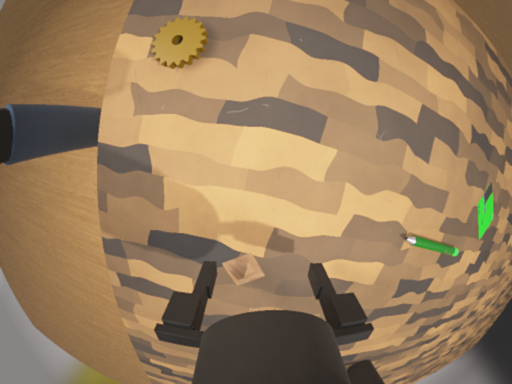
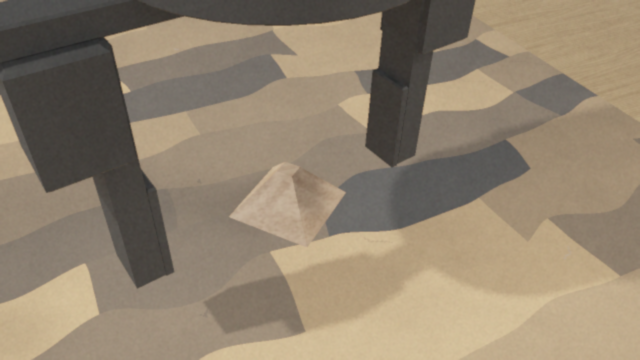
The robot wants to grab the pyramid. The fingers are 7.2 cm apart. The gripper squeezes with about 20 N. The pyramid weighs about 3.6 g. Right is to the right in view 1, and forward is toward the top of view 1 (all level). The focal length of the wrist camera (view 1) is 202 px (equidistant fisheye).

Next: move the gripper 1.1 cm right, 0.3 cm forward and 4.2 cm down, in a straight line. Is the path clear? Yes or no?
No

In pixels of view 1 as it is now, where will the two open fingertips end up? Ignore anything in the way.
[235, 238] and [309, 239]

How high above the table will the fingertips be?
-1.6 cm
